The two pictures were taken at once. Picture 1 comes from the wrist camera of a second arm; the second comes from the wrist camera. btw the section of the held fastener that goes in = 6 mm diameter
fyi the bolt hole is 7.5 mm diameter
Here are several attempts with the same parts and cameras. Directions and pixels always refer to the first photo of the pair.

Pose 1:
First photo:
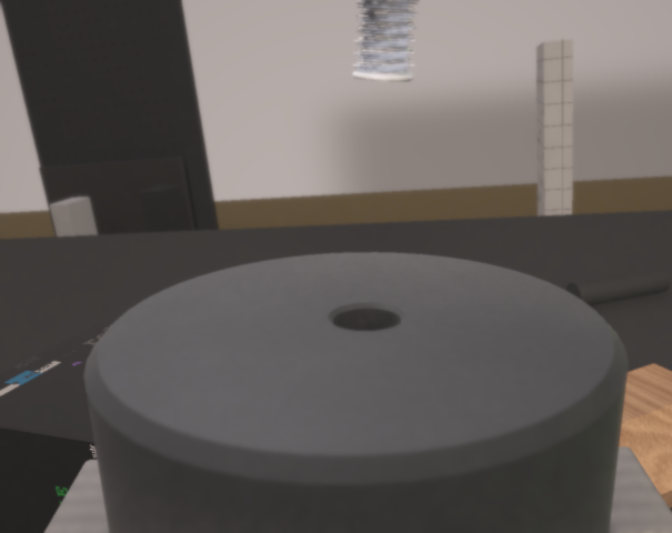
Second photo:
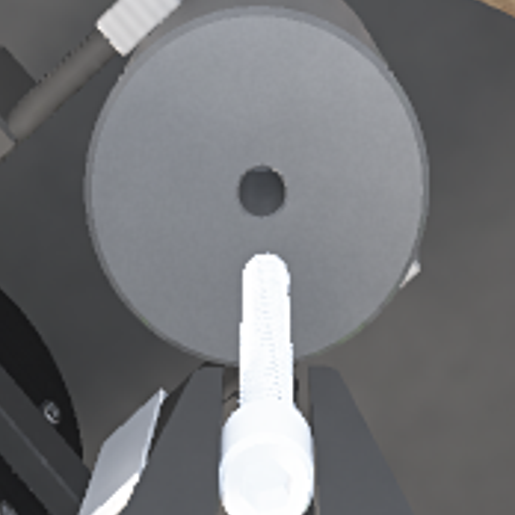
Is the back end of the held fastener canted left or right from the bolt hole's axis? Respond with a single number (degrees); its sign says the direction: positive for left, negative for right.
-4.2

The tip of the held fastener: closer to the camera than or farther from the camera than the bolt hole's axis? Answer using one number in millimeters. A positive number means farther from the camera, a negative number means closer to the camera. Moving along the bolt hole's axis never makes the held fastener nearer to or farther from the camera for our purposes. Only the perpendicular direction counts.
-1.2

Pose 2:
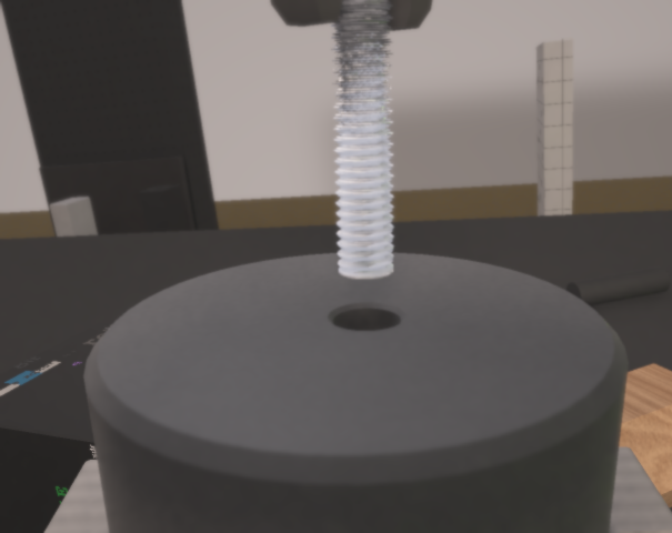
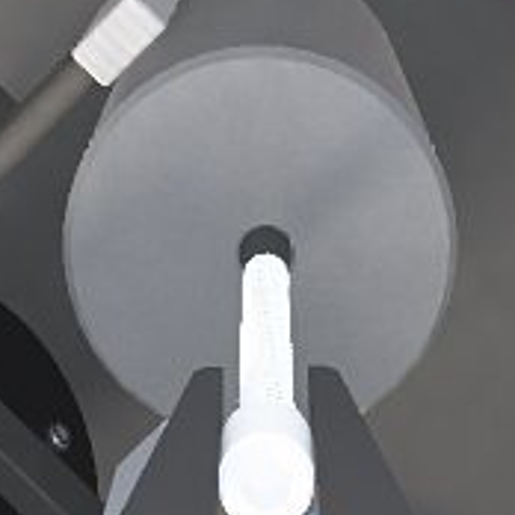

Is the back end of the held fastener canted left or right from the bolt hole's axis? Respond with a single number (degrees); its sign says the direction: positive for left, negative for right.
0.0

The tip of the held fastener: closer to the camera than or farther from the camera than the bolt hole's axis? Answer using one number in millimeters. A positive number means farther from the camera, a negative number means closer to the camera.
0.0

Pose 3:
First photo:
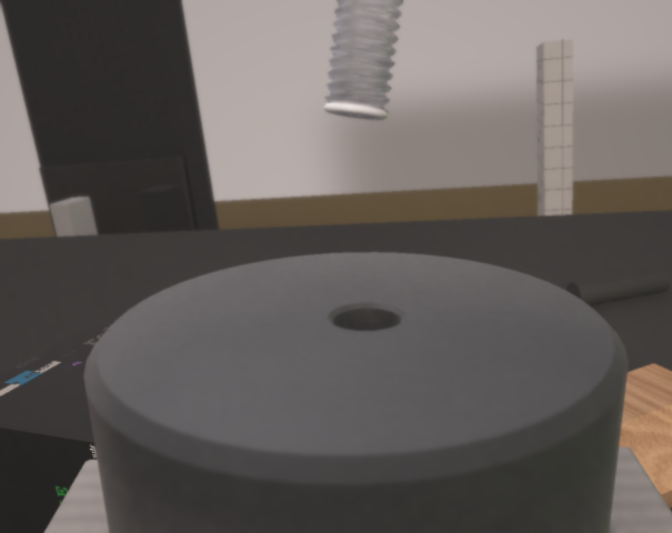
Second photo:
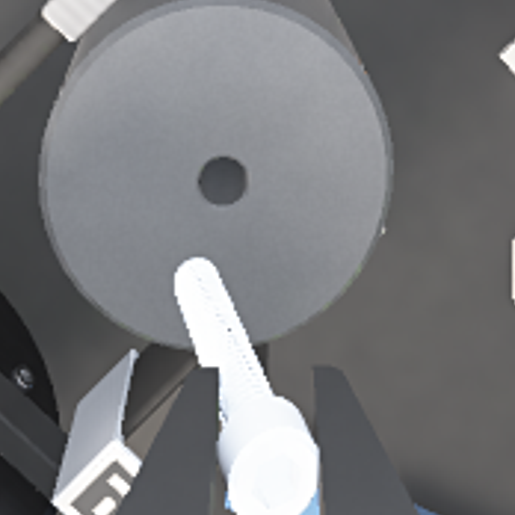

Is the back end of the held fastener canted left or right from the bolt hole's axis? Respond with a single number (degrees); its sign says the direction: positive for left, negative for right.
-8.5

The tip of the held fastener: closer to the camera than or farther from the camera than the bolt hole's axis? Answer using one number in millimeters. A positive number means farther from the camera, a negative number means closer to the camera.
-5.1

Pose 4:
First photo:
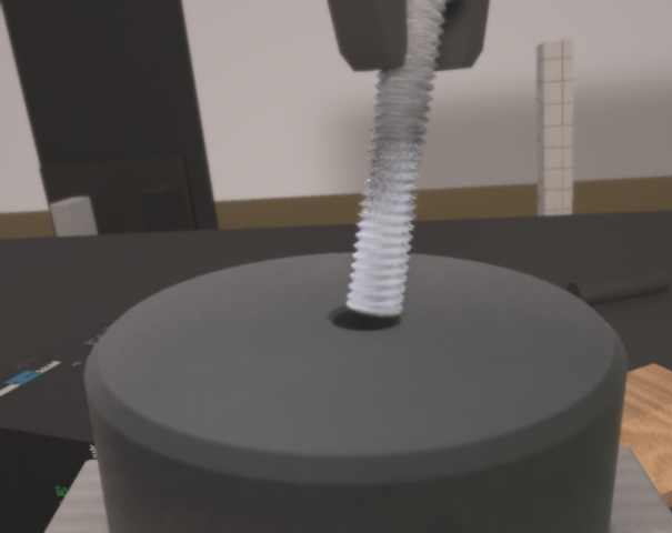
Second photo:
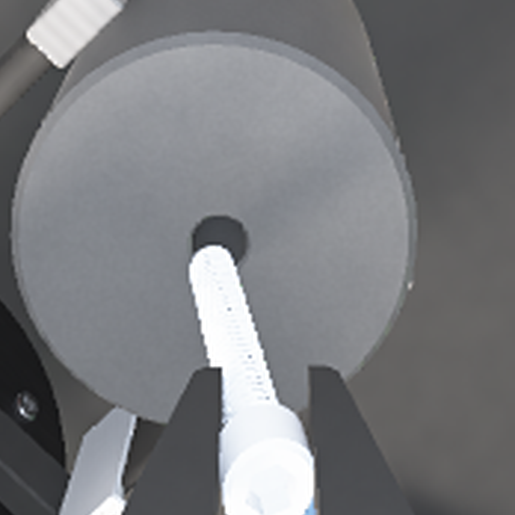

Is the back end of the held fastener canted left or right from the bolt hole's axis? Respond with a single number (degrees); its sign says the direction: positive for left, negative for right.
-8.6

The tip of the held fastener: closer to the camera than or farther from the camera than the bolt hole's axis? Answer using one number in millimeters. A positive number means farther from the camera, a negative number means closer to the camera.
-2.1

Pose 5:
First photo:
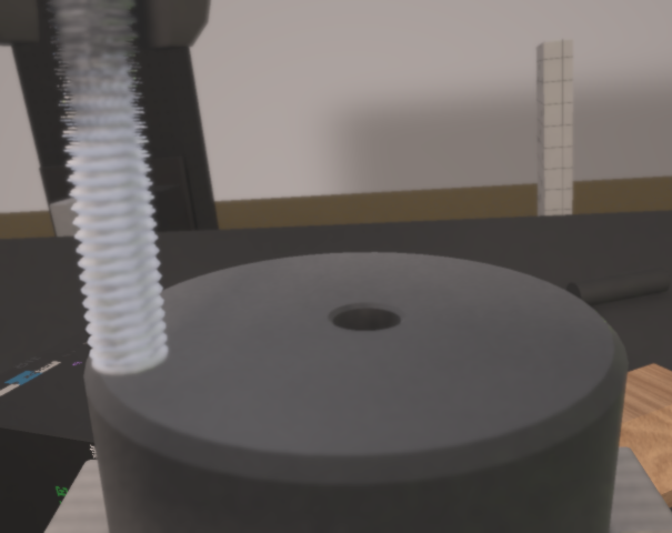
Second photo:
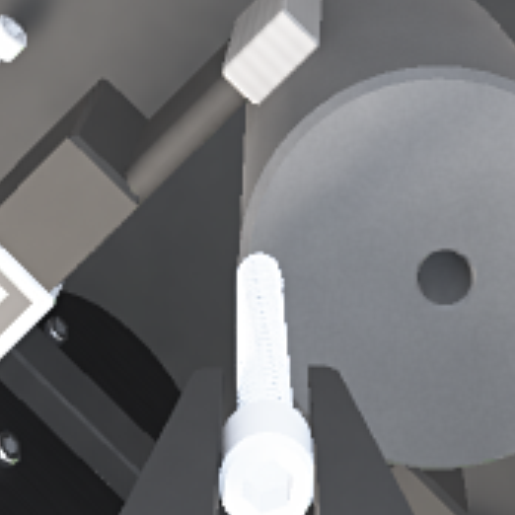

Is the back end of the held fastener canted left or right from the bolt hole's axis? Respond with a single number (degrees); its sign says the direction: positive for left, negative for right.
-1.2

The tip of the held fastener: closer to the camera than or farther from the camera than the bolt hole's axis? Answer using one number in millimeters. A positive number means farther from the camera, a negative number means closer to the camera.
-12.6

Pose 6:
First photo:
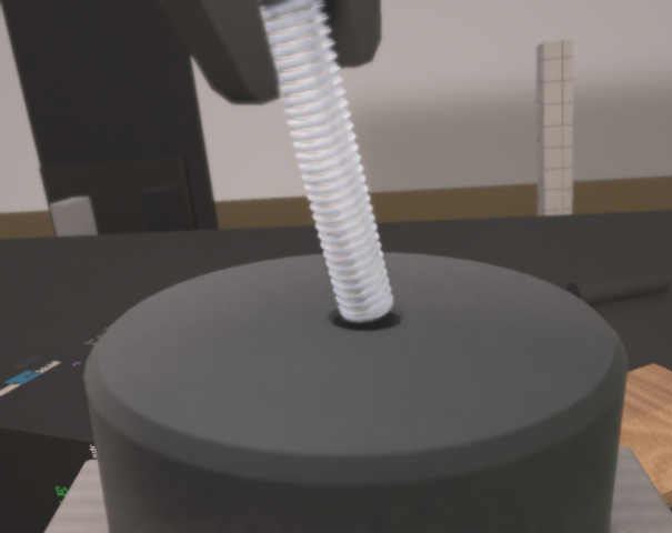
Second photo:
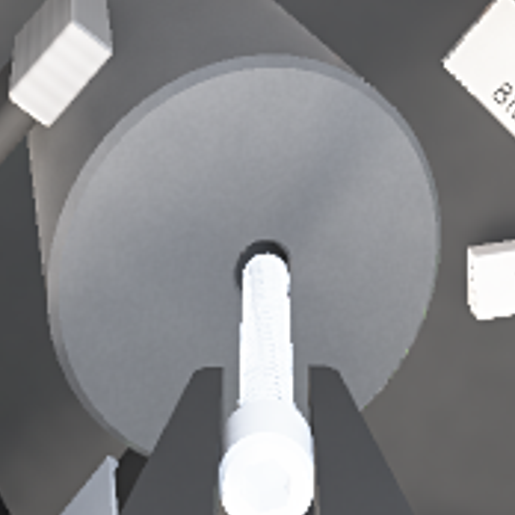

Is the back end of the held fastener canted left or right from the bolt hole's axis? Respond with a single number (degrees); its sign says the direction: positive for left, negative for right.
11.4

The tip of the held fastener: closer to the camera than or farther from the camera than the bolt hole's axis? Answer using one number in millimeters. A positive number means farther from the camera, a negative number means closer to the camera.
0.1
